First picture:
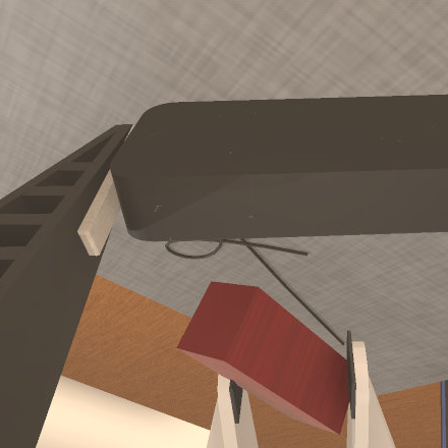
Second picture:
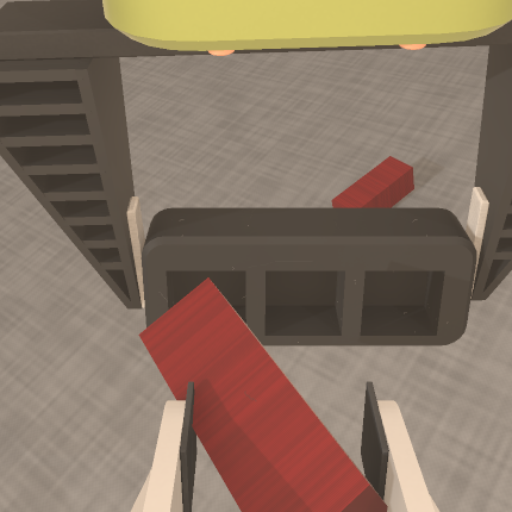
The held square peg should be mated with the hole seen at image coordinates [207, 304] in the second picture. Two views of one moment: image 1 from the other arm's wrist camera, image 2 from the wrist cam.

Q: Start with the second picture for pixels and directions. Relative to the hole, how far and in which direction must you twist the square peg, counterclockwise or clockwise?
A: Twist it 29° clockwise.

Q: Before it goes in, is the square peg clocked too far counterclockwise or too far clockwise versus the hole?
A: counterclockwise

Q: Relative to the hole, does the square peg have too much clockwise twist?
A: No.

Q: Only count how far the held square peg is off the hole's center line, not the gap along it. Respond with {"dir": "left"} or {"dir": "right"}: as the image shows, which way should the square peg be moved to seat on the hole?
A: {"dir": "right"}

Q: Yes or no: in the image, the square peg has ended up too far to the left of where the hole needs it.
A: Yes

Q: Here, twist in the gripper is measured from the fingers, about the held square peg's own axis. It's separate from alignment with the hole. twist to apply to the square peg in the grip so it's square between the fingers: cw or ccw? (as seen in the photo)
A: cw

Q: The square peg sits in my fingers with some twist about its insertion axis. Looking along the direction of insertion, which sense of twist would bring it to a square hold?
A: Clockwise

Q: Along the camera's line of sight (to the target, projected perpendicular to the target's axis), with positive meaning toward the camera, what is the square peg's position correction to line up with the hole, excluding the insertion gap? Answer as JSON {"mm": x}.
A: {"mm": -13.2}

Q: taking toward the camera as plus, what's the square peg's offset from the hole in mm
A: +13.2 mm

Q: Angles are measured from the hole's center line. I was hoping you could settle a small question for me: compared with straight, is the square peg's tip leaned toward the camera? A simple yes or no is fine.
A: Yes

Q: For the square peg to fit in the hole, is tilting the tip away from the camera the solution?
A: Yes

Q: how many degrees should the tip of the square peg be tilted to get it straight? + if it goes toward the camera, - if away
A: -5°

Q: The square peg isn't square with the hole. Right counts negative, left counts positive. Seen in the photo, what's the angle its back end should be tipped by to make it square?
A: 31°
